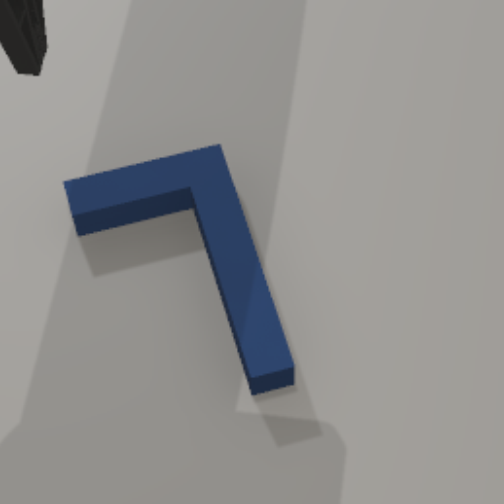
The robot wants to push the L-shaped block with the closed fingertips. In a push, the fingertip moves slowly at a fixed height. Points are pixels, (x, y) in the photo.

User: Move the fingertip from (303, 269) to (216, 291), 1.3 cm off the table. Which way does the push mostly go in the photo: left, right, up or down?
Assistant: left

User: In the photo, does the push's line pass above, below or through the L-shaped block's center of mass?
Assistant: Below it

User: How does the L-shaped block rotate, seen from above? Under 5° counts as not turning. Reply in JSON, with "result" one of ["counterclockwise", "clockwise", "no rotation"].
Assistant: {"result": "clockwise"}
